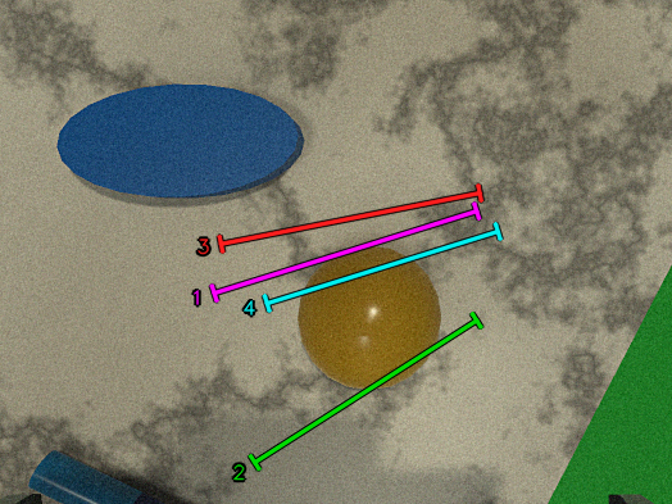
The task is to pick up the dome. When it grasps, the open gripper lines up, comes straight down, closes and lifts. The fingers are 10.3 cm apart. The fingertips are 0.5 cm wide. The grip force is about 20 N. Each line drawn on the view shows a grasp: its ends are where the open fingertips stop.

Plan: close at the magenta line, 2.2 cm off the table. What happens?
The fingers miss it, and close on air.
